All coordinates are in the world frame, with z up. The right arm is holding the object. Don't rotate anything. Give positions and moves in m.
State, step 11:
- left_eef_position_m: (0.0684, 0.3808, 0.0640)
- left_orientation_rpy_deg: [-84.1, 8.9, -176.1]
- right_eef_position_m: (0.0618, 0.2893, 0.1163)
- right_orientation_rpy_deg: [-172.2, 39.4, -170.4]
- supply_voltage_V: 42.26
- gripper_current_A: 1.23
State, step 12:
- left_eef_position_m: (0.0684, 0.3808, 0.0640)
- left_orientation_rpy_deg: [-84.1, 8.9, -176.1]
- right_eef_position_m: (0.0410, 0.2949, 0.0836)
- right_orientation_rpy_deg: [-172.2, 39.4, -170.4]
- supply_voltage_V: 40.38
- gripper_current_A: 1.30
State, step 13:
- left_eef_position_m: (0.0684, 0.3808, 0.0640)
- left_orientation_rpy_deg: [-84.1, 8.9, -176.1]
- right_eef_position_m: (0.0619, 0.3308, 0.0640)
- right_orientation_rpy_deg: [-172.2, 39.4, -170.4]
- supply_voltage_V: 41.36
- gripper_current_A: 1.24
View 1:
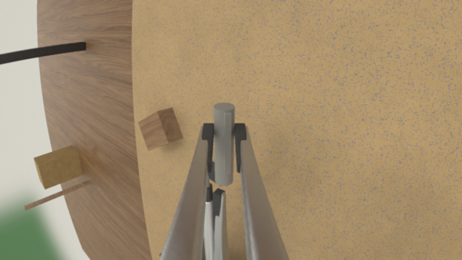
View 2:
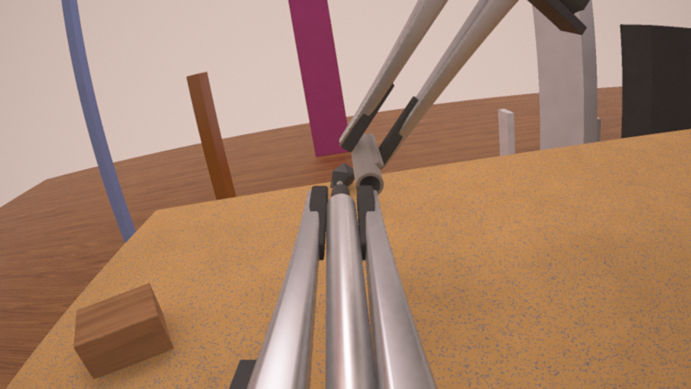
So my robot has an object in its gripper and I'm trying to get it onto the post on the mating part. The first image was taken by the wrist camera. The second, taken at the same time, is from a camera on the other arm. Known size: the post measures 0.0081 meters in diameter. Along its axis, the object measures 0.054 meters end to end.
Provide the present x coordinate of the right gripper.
0.0619
